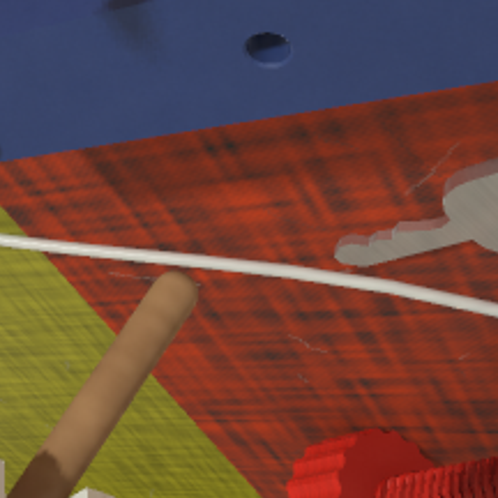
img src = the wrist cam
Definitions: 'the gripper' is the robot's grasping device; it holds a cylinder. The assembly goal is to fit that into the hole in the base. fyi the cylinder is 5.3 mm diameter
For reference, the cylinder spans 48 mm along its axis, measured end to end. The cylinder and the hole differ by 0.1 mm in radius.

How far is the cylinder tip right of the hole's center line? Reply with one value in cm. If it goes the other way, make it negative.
-0.35
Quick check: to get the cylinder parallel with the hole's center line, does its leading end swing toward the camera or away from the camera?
Away
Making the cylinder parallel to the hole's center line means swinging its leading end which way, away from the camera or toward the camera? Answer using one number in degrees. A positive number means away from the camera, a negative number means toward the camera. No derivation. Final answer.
3
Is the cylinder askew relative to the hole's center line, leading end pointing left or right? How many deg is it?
Right, 17°
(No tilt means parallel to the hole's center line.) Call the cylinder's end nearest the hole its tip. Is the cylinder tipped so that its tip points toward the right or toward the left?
Its tip points toward the right.
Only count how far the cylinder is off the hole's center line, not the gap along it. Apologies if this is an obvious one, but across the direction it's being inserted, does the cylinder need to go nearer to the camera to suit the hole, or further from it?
nearer
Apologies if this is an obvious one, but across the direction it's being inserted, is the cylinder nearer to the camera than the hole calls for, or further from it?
further
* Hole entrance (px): [268, 50]
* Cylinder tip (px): [185, 277]
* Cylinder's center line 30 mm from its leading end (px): [47, 482]
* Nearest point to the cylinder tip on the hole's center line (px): [219, 272]
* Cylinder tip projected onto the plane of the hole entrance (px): [238, 58]
